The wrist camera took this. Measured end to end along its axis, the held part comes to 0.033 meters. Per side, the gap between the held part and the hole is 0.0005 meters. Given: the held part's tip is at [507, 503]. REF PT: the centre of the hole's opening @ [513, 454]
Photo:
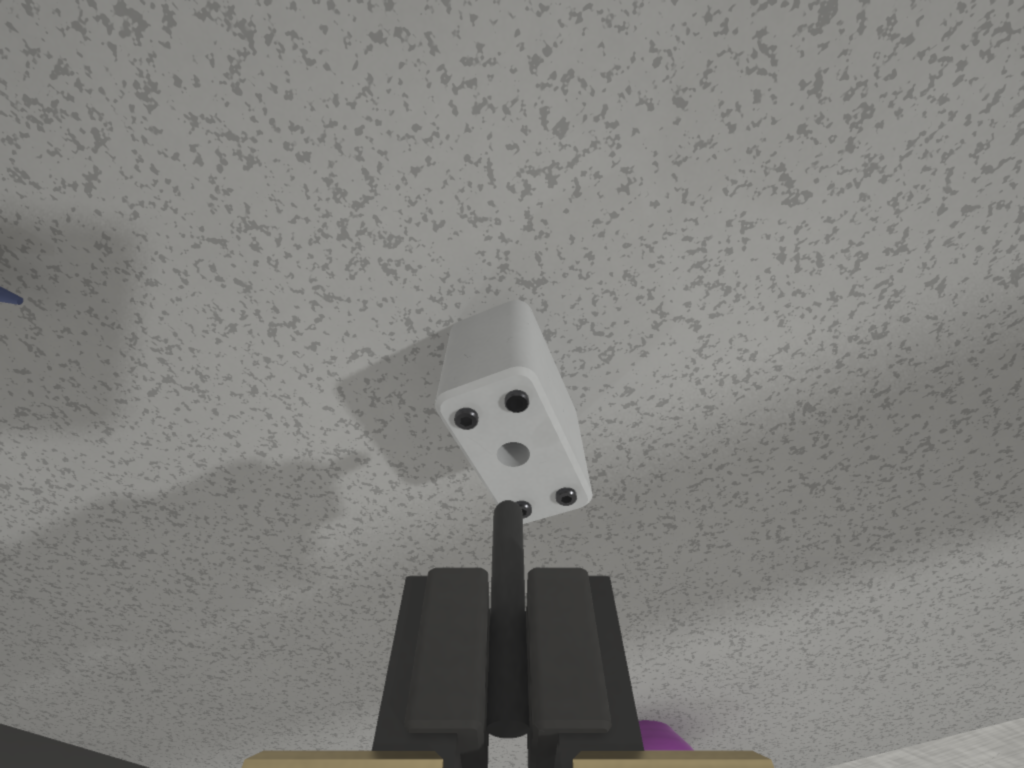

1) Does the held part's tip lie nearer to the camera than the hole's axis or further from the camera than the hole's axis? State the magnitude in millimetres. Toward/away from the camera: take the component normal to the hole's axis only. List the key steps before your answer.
Tip at [507, 503], hole at [513, 454]
Gap along the axis ≈ 7.5 mm
Pushed straight in, it lands at [507, 472]
Its miss has a component of 17.6 px further from the camera
Scale that way ≈ 4.1 px/mm
Offset = 17.6 / 4.1 = 4.3 mm
=> further, 4.3 mm

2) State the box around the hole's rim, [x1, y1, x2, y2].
[496, 441, 530, 466]

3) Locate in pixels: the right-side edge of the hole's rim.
[530, 454]

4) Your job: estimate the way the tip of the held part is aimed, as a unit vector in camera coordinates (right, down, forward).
[0.00, -0.56, 0.83]

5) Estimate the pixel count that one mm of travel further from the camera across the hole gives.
4.2

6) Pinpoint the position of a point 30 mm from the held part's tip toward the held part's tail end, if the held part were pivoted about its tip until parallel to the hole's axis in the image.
[507, 701]

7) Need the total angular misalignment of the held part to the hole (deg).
0°
